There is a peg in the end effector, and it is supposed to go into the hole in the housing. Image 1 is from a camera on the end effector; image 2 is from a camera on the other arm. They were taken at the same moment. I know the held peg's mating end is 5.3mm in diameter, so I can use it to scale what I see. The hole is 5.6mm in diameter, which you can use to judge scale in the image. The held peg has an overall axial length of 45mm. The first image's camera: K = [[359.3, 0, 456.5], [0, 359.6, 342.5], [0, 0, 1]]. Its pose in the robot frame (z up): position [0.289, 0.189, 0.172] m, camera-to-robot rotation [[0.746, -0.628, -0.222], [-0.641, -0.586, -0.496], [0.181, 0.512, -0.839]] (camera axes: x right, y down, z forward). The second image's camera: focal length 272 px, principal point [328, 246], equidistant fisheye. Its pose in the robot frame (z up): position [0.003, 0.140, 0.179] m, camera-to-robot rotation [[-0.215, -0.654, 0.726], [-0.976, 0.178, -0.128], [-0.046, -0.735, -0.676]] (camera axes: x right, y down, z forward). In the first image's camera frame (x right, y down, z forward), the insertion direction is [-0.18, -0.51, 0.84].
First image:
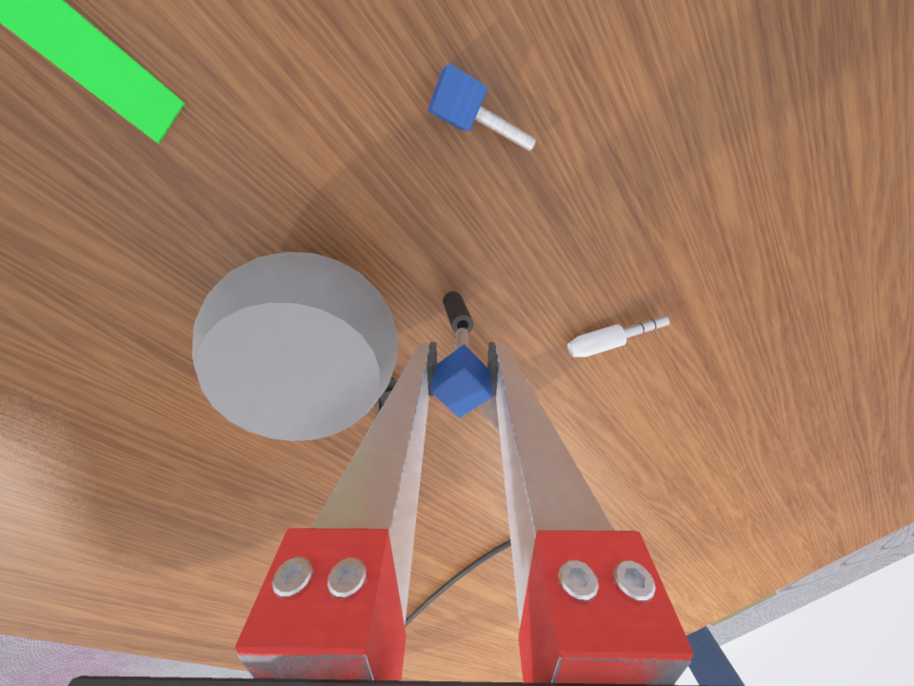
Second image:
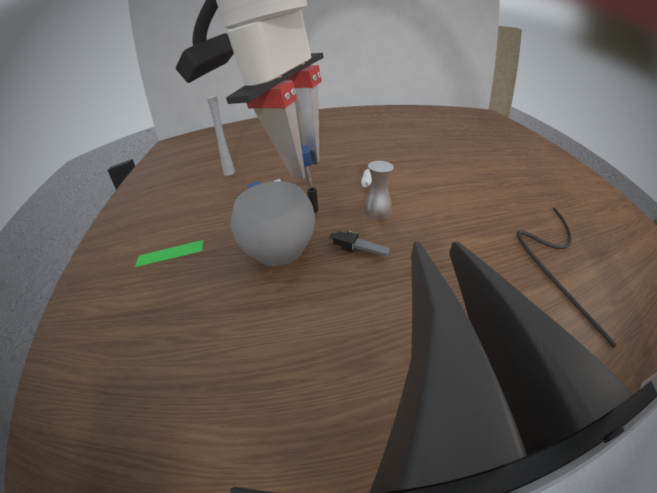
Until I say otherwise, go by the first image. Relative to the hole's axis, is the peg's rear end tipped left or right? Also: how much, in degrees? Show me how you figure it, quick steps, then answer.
Tip at [462, 332]
30 mm back along its center line: [462, 370]
If it were straight, that would be at [477, 371]
The difference has a component of 14.1 px left
At about 2.67 px/mm, that's 14.1 / 2.67 = 5.3 mm
Its rear end leans asin(5.3 / 30) = 10° that way, so its tip points right
Answer: Left, 10°
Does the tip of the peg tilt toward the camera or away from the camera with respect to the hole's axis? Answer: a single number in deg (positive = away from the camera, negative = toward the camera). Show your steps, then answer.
If it were straight, the peg would be seen about 32° from end-on
It's seen about 28° from end-on
Its rear end leans 32 - 28 = 4° toward the camera, so its tip points away from the camera
Answer: 4
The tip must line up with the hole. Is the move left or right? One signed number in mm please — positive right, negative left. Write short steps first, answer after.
Tip at [462, 332], hole at [462, 325]
Gap along the axis ≈ 7.1 mm
Pushed straight in, it lands at [459, 324]
Its miss has a component of 3.2 px left
Scale that way ≈ 2.16 px/mm
Offset = 3.2 / 2.16 = 1.5 mm
Answer: 1.5
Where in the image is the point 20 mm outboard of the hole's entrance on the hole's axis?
[472, 347]
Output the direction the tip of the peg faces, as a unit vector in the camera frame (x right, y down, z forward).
[0.01, -0.50, 0.87]
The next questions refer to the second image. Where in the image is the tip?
[310, 184]
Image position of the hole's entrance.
[311, 189]
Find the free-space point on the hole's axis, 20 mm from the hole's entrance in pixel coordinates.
[310, 173]
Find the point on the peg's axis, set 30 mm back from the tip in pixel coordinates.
[304, 162]
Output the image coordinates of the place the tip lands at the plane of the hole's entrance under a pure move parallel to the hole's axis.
[310, 190]
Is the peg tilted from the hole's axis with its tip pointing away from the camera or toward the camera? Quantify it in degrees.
Away, 9°
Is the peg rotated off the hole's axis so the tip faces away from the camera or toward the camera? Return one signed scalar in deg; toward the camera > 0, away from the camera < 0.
-9
